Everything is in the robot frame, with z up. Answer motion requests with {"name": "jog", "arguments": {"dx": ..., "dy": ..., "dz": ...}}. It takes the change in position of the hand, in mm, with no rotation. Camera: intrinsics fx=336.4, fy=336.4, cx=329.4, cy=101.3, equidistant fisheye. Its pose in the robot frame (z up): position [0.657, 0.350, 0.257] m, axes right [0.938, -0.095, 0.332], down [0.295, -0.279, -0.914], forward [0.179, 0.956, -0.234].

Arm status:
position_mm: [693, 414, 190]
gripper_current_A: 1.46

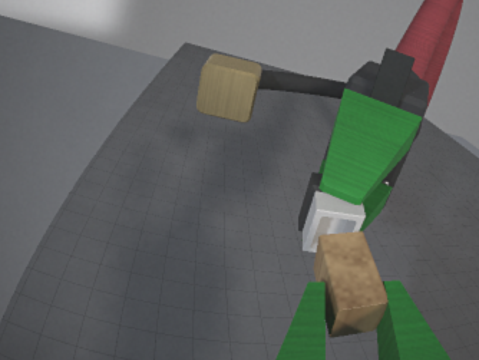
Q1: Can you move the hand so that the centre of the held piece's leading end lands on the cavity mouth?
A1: {"name": "jog", "arguments": {"dx": 7, "dy": 27, "dz": -14}}

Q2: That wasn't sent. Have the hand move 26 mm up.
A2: {"name": "jog", "arguments": {"dx": 0, "dy": 0, "dz": 26}}
